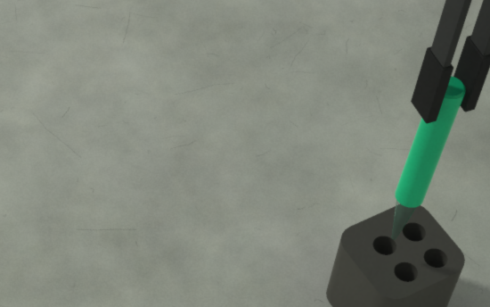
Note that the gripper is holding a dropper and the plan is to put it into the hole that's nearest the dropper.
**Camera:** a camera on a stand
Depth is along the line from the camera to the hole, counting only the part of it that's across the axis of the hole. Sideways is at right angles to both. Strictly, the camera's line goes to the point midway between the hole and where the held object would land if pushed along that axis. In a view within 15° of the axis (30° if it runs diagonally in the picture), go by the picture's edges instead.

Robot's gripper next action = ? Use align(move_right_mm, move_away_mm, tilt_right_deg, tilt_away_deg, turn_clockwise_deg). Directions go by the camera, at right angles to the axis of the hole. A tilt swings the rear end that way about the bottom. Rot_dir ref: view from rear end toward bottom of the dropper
align(-3.0, 3.6, -1, -1, 0)
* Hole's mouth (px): (384, 245)
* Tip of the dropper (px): (393, 238)
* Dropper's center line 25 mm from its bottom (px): (406, 205)
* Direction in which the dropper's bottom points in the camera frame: [-0.05, 0.60, 0.80]
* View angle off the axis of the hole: 38 degrees
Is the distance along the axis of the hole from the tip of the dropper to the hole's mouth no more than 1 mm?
No
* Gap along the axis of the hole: 12.0 mm
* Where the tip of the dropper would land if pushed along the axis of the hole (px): (388, 253)
